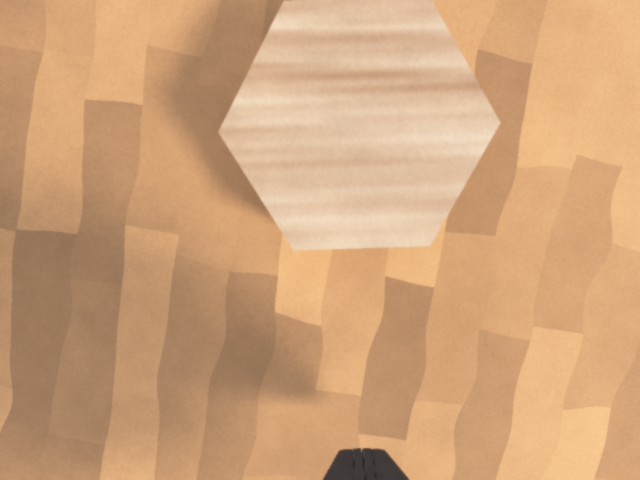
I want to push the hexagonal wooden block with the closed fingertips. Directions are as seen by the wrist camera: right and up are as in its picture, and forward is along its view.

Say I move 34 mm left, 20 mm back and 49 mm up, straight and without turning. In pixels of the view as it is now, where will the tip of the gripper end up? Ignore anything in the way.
(218, 275)

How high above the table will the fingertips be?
37 mm

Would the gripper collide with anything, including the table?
No.

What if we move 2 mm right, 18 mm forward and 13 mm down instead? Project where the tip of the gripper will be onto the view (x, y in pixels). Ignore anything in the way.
(362, 471)

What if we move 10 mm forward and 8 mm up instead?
(358, 411)
